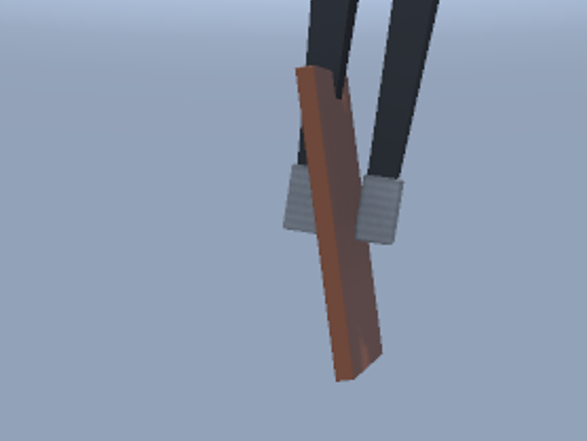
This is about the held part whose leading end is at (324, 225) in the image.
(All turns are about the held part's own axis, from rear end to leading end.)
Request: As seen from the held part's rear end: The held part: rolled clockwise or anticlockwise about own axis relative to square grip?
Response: Clockwise
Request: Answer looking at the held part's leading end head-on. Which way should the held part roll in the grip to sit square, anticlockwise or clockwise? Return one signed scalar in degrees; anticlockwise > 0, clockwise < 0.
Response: -16
